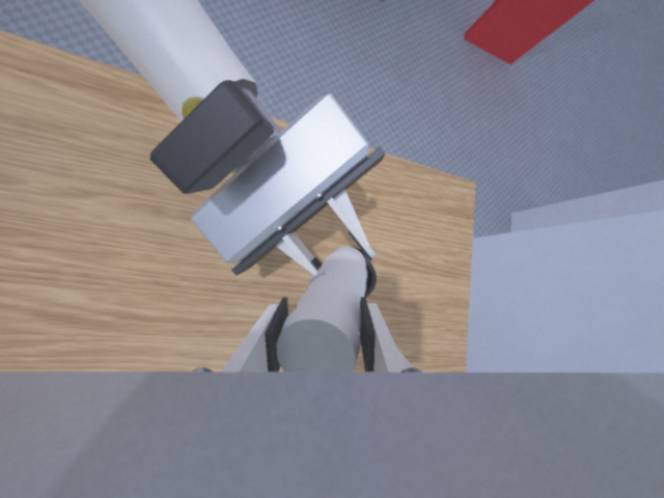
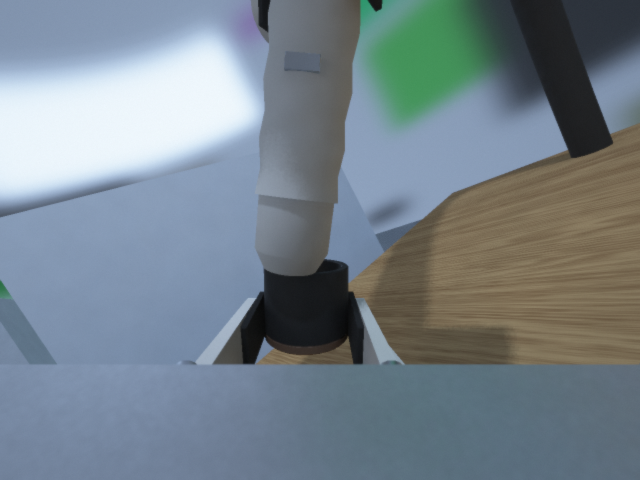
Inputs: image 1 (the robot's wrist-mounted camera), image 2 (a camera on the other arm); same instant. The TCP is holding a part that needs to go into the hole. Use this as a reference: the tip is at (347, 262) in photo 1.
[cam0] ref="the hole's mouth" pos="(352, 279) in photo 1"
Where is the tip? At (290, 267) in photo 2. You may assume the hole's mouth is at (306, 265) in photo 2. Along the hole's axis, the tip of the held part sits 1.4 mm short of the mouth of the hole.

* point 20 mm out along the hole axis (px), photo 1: (354, 291)
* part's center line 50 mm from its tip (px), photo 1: (336, 293)
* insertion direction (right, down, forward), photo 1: [0.02, -0.23, 0.97]
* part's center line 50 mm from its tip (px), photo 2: (306, 109)
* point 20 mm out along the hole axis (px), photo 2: (306, 212)
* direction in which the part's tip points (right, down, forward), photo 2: [-0.12, 0.98, 0.17]
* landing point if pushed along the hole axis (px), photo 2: (290, 271)
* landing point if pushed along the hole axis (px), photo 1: (347, 261)

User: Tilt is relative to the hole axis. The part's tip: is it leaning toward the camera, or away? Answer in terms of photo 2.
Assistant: away

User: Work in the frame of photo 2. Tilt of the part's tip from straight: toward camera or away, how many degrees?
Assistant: Away, 5.1°

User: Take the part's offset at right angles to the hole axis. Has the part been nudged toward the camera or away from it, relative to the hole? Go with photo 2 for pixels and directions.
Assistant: Toward it

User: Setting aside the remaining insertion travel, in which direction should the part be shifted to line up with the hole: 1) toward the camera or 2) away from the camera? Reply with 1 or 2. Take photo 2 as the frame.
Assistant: 2

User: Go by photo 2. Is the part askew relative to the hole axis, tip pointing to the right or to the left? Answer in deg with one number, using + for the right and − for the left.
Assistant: -6.3

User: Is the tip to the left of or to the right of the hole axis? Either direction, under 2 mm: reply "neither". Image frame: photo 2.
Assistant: left

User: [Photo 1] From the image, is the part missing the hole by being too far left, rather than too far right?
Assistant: Yes
